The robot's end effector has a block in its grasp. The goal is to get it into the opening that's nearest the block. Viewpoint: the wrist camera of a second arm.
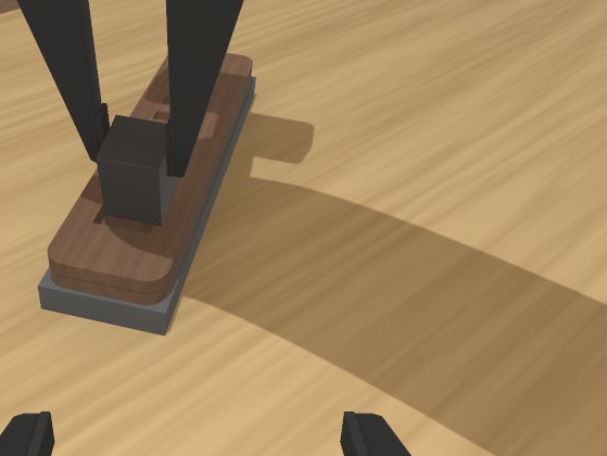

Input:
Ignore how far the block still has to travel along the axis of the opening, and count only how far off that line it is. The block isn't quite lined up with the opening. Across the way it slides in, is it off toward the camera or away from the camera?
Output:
toward
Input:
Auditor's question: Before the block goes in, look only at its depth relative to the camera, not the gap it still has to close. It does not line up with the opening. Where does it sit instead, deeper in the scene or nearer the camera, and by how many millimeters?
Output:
Nearer the camera, 1.7 mm
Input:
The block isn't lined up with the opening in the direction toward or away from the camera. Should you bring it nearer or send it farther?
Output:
Farther
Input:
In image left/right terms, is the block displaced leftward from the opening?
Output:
No
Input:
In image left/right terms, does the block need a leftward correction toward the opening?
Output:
Yes
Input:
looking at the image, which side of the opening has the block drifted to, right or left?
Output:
right
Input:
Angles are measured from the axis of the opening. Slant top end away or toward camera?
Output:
away
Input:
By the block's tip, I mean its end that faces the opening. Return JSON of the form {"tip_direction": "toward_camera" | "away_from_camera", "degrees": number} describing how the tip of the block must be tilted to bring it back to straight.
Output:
{"tip_direction": "toward_camera", "degrees": 13.0}
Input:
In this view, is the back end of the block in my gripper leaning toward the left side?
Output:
Yes
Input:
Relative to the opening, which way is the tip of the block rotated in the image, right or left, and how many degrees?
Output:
Right, 3.3 degrees
